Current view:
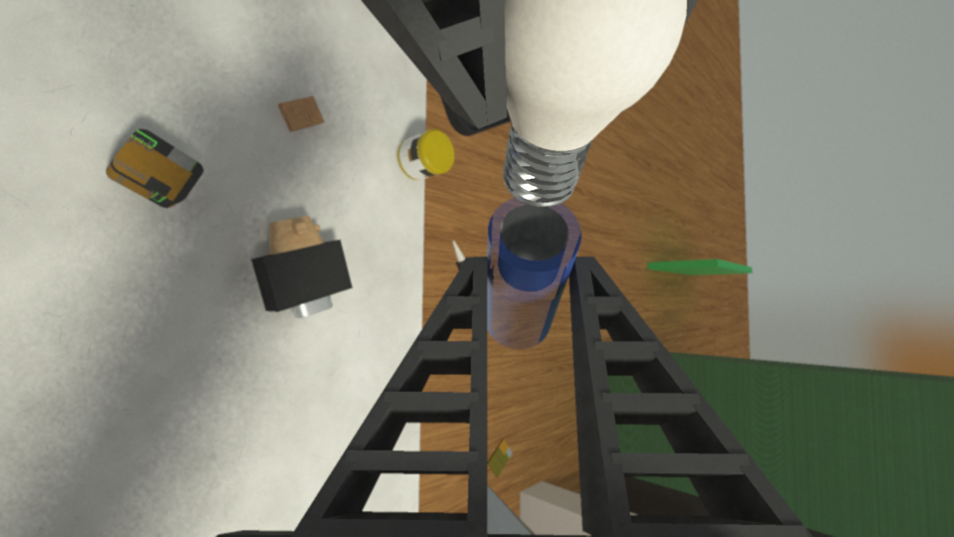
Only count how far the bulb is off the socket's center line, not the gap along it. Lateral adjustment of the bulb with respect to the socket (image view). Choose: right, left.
Right
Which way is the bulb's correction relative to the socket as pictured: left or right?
Right
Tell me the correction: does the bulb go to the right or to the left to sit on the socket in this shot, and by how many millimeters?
To the right, 1.0 millimeters
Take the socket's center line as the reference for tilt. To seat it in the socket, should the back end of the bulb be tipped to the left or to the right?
left
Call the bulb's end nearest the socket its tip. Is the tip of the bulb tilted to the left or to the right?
The tip is tilted to the left.
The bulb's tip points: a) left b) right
a
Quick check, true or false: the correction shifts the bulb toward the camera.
True
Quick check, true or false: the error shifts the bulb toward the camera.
False
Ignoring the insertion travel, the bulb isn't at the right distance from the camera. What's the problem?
It's too far from the camera.
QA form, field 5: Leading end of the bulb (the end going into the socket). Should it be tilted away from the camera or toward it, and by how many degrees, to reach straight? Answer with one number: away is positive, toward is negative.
3°
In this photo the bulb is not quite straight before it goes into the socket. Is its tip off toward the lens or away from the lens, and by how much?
Toward the lens, 3°
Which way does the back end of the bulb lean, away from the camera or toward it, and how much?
Away from the camera, 3 degrees.
